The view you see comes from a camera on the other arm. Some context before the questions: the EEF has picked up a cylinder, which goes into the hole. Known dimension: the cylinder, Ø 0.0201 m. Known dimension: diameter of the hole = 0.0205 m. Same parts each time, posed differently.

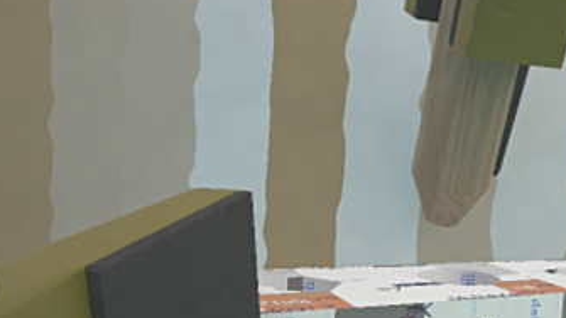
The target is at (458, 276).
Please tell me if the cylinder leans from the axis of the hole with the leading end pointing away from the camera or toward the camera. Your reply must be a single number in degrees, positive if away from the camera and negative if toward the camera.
20.4
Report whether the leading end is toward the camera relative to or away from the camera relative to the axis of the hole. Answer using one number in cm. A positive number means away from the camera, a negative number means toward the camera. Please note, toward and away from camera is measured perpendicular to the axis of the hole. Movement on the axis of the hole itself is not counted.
1.3
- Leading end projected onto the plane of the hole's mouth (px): (438, 266)

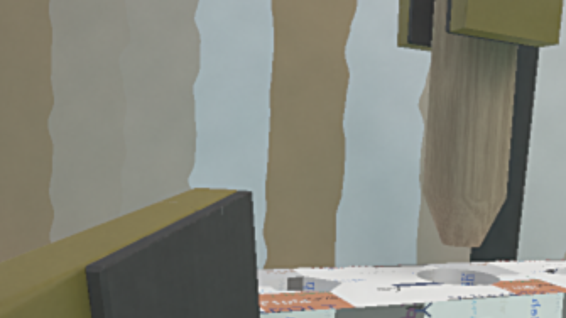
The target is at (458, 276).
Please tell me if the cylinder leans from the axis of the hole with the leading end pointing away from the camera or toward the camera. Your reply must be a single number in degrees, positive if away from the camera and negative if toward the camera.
0.0
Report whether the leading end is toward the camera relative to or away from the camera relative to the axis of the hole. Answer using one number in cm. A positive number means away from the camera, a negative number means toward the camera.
0.0
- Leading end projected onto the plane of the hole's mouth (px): (458, 276)

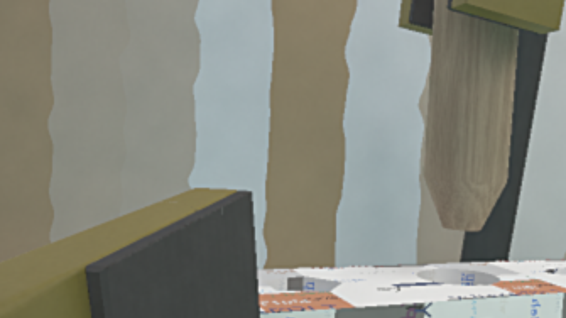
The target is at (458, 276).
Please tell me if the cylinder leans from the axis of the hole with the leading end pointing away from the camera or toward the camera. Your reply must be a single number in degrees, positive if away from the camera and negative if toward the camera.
0.0
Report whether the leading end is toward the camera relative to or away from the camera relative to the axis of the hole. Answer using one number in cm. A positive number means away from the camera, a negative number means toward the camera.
0.0
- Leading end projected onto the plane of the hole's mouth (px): (458, 276)

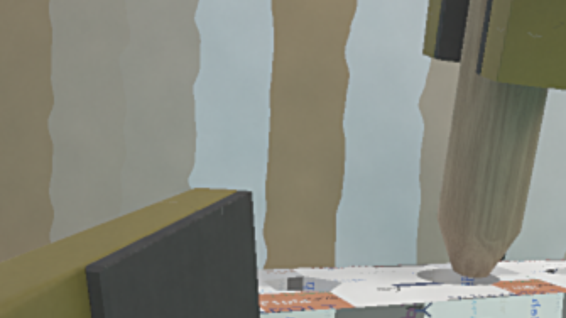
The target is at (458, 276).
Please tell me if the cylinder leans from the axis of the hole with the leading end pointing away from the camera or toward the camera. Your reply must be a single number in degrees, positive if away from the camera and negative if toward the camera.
11.3
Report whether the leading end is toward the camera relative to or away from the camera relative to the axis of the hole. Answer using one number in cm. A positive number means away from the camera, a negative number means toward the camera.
-0.2
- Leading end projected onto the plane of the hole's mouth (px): (470, 278)

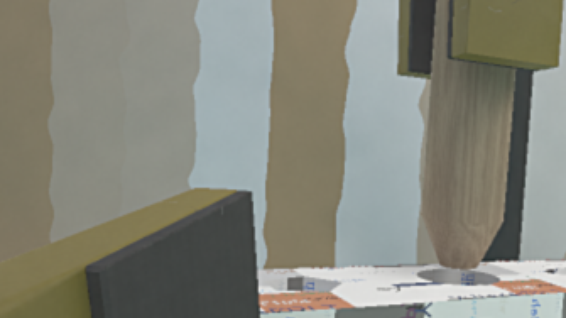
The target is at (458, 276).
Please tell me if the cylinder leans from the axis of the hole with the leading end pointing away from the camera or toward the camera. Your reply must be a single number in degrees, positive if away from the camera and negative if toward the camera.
0.0
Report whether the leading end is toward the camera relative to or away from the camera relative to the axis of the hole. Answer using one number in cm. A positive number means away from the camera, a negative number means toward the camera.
0.3
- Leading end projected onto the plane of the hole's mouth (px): (457, 274)

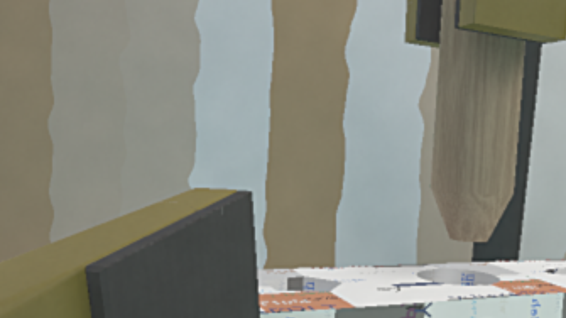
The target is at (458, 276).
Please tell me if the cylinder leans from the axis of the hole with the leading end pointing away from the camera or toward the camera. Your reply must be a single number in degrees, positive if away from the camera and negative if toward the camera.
0.0
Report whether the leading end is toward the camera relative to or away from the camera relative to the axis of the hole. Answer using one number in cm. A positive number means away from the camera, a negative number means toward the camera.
0.1
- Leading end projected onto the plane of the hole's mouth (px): (465, 276)
